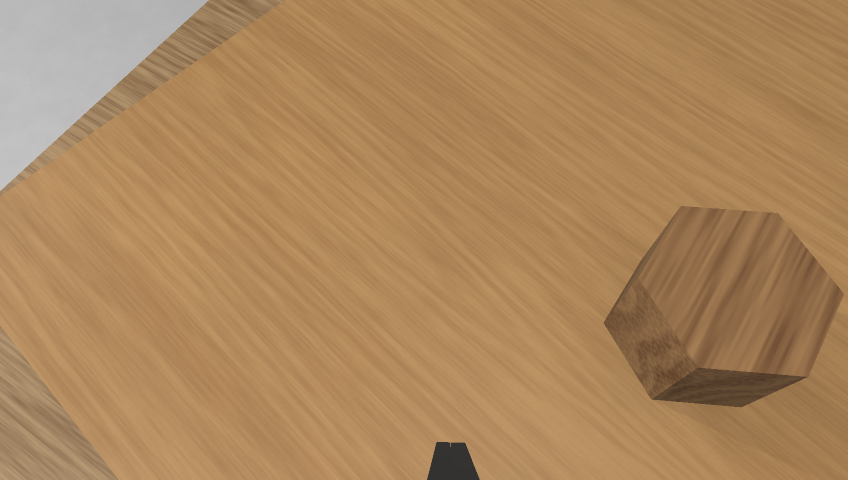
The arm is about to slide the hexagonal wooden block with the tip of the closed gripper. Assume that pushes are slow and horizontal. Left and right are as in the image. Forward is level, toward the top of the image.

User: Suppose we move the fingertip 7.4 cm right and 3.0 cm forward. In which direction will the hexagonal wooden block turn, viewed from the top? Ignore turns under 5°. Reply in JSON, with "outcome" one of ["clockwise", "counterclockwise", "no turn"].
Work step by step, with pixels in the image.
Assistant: The push goes from [450, 460] to [704, 351].
In the image, it goes mostly right.
The center of mass is at [712, 309]. Projected to the push's height, it's at [720, 302].
The push's line passes below the center of mass.
Pushing right, below the center of mass, turns it counterclockwise.
Answer: {"outcome": "counterclockwise"}

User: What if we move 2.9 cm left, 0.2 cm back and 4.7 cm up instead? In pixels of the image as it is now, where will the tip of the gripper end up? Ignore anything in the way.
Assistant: [310, 438]

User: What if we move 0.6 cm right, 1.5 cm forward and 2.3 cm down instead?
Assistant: [464, 420]

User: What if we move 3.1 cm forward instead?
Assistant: [448, 346]

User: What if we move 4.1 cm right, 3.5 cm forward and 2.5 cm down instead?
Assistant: [573, 358]
